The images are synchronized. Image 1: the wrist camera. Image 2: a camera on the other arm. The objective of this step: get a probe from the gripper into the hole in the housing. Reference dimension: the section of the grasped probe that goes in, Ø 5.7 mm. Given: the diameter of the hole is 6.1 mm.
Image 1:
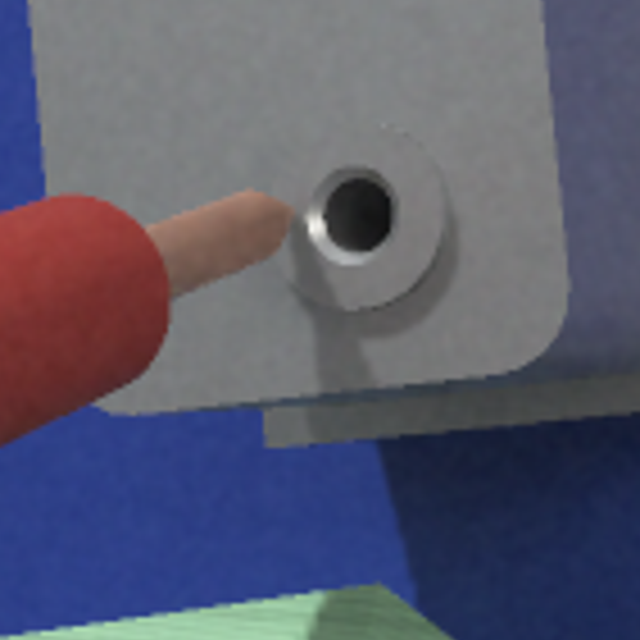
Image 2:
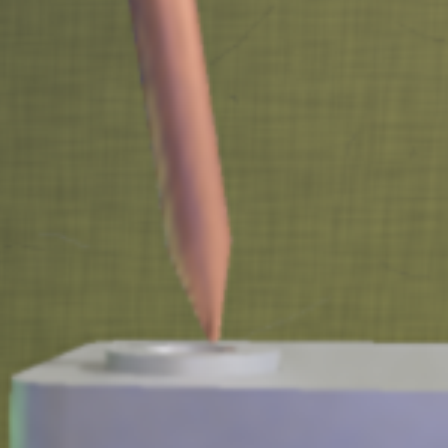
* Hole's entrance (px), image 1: [353, 215]
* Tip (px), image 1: [290, 210]
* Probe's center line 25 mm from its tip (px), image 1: [170, 259]
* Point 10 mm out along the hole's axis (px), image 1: [303, 210]
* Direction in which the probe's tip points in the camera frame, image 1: [0.51, -0.23, 0.83]
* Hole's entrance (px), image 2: [192, 348]
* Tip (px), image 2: [213, 341]
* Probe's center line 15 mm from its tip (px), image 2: [188, 174]
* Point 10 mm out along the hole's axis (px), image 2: [196, 233]
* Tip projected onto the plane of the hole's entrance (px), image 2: [213, 344]
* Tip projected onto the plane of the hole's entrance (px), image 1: [291, 211]
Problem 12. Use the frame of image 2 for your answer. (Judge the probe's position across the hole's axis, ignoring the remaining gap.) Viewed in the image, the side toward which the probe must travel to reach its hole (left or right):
Left
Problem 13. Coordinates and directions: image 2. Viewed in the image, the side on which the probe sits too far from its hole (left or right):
Right
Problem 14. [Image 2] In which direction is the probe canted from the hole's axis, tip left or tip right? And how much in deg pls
11° right
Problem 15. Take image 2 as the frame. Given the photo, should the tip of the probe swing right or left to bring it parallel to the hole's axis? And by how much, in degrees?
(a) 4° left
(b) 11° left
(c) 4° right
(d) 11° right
b
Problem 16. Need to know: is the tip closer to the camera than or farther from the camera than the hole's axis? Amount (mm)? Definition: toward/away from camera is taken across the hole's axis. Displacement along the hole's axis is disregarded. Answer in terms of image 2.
5 mm farther
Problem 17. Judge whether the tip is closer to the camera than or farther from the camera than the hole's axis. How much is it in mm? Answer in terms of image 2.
5 mm farther
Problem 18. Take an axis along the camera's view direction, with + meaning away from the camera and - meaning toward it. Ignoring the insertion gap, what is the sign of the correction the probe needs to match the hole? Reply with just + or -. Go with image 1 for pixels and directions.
-
